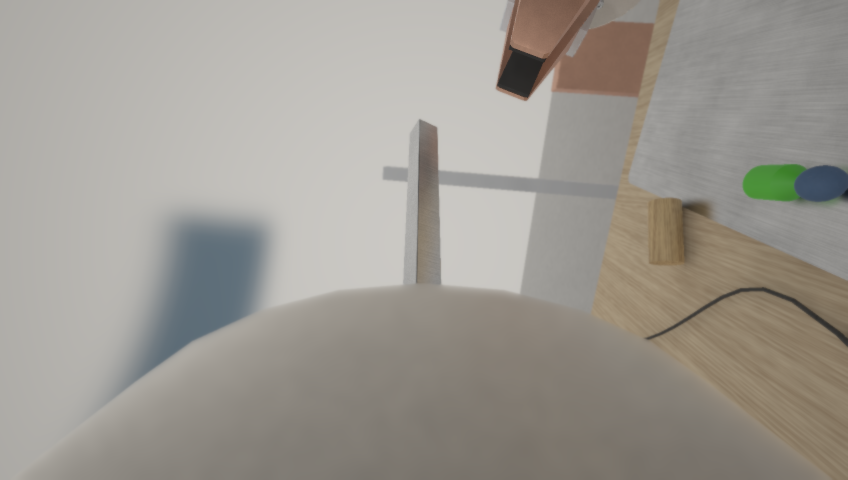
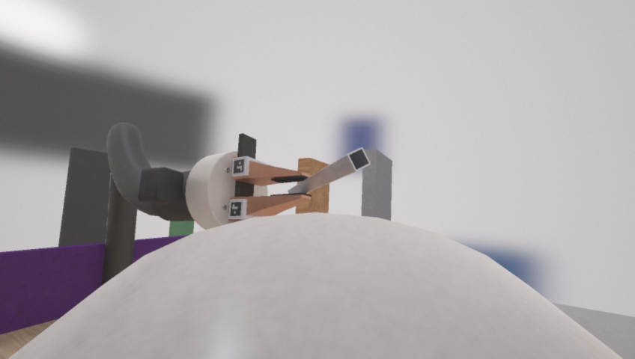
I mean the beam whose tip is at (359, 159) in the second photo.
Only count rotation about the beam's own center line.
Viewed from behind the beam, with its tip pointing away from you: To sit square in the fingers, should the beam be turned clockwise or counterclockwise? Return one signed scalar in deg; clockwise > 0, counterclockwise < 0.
-28.8
